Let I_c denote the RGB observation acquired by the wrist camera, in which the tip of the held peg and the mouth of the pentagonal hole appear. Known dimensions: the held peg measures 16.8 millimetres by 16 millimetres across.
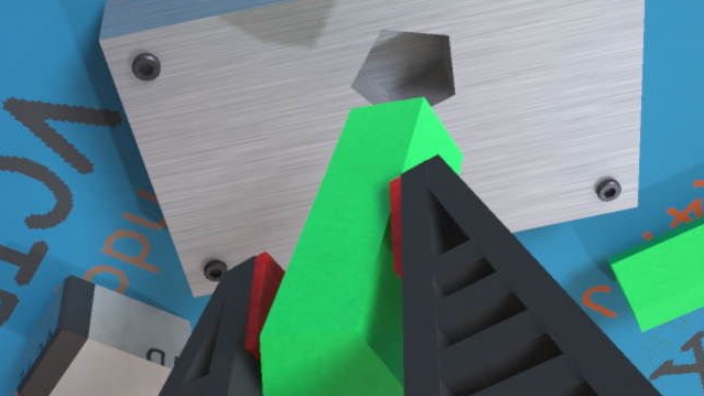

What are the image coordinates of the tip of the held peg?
(400, 146)
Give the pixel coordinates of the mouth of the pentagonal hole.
(406, 75)
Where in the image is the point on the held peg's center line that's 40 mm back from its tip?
(338, 347)
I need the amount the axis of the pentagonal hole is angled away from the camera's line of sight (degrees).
30.4°
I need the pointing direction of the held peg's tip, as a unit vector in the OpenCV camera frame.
[0.21, -0.63, 0.75]
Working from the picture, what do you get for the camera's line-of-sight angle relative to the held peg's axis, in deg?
34.3°
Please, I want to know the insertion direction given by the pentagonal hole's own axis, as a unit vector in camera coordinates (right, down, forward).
[-0.12, -0.63, 0.77]
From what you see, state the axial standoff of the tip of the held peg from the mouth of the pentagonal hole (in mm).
20.6 mm
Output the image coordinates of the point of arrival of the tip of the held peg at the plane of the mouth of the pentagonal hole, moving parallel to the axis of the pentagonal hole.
(379, 75)
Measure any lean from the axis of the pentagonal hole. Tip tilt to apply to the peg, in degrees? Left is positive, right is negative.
+17.9°
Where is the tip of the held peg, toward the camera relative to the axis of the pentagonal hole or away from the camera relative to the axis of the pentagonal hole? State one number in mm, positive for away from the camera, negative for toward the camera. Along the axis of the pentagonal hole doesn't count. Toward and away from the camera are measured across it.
-1.5
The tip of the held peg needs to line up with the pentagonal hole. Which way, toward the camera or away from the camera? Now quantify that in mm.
Away, 1.5 mm
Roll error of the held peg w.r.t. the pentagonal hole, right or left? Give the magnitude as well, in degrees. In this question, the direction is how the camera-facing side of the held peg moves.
Left, 25.2°
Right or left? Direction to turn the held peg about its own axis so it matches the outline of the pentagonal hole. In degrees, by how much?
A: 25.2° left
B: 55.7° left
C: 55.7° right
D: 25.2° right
D
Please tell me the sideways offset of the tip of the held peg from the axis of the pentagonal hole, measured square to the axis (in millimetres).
4.3 mm
